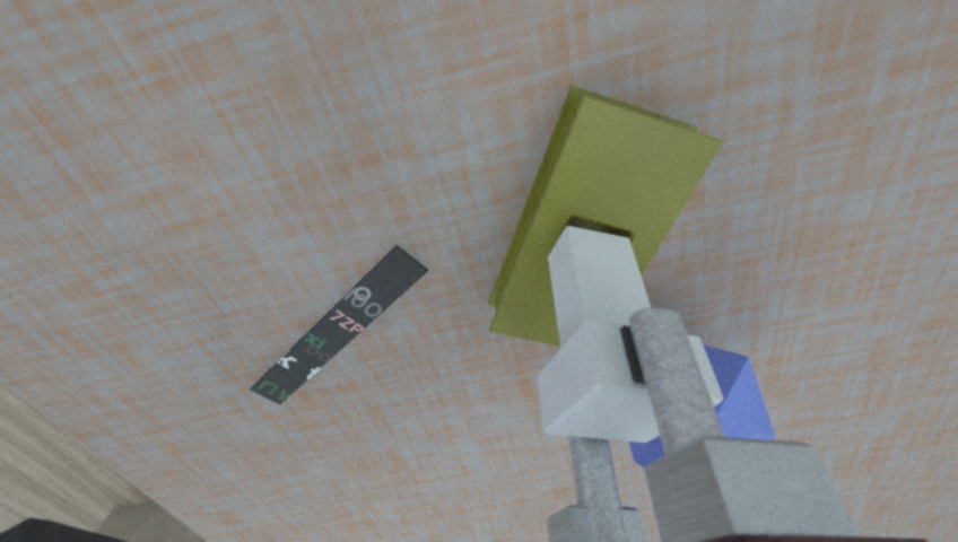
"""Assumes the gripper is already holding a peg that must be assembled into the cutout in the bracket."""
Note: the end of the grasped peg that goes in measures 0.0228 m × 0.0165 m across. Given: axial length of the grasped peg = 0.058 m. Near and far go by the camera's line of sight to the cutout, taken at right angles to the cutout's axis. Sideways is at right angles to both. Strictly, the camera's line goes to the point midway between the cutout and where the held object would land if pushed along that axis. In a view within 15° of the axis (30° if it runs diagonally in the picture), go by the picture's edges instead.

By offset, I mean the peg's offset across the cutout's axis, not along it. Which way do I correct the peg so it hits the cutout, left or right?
right

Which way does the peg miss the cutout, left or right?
left

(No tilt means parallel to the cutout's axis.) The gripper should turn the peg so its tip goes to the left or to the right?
So the tip goes to the left.

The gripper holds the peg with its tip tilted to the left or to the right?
The tip is tilted to the right.

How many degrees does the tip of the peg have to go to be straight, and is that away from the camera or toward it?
15°, away from the camera

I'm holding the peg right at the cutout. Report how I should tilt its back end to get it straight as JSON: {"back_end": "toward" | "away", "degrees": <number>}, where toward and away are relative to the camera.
{"back_end": "toward", "degrees": 15}

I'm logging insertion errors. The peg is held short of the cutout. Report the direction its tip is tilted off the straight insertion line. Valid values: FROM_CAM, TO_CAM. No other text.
TO_CAM

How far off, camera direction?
2.1 mm too close to the camera.

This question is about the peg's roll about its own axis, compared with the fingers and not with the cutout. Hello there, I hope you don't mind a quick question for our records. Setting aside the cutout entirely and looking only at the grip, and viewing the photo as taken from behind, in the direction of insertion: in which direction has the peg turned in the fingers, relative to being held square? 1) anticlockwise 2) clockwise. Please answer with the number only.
2

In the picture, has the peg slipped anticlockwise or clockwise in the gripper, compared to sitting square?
clockwise

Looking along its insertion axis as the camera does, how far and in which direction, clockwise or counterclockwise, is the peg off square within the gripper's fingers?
It's 4° clockwise off square in the fingers.
